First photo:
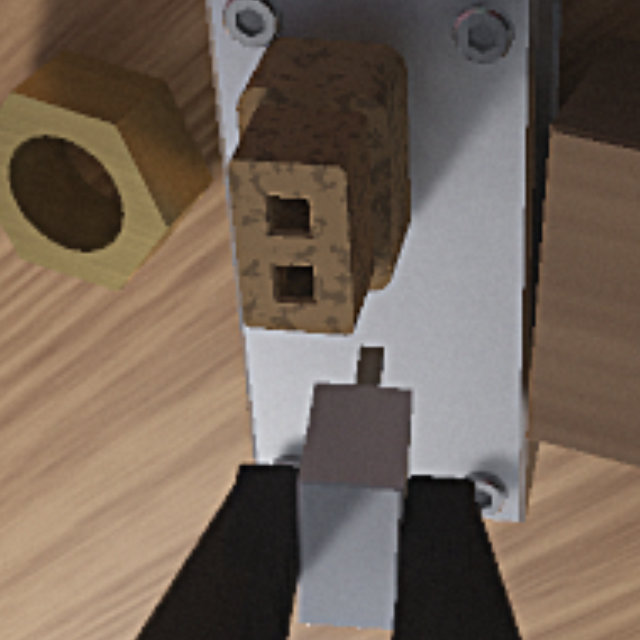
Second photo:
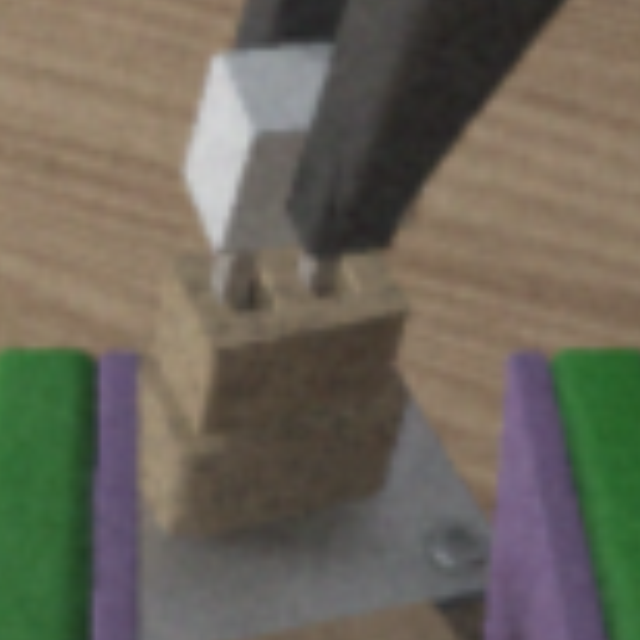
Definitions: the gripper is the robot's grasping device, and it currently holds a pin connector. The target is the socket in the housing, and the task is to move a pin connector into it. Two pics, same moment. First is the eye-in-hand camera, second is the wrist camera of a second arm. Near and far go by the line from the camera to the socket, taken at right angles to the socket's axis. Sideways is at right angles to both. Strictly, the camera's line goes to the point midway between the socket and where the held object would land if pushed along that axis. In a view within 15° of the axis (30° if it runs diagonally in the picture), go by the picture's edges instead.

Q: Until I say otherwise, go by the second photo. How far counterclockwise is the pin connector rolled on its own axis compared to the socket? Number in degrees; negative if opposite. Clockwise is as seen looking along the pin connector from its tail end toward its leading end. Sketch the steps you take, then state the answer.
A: Across its leading end, its midline runs from x=214, y=292 to x=327, y=276
Matched to the socket, that would run from x=216, y=295 to x=326, y=273
So it's rolled about 4° clockwise
Answer: -4
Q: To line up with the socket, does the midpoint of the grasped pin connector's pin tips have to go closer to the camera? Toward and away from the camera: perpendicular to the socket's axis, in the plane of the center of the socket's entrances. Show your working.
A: The second photo: leading end at x=271, y=284, socket at x=289, y=283
The first photo: leading end at x=370, y=389, socket at x=292, y=250
Let g be the gap along the axis, d the offset away from the second photo's camera, and s the offset to the right in the second photo
s ≈ -1.5 mm
In the second photo it looks -0.4 mm out along the axis: 0.72 g + 0.69 d = -0.4
In the first photo it looks 12.4 mm across the axis (right is positive): -0.99 d + 0.16 s = 12.4
Solving: g = 11.7 mm, d = -12.8 mm
Answer: No
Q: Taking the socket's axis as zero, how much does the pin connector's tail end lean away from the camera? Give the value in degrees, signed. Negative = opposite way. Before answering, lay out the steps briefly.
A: If it were straight, the pin connector would be seen about 46° from end-on
It's seen about 41° from end-on
Its tail end leans 46 - 41 = 5° closer to the camera, so its leading end points farther from the camera
Answer: -5
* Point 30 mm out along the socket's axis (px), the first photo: x=218, y=426
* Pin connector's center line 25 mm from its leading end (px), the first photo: x=349, y=555
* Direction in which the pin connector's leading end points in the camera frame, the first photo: [0.02, -0.64, 0.76]
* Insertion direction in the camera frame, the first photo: [0.13, -0.64, 0.76]
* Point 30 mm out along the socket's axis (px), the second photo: x=343, y=33
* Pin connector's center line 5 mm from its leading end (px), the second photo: x=282, y=247
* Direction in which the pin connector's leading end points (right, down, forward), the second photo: [-0.16, 0.69, 0.71]
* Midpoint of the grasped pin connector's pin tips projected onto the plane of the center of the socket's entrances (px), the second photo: x=251, y=377
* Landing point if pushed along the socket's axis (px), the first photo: x=391, y=324
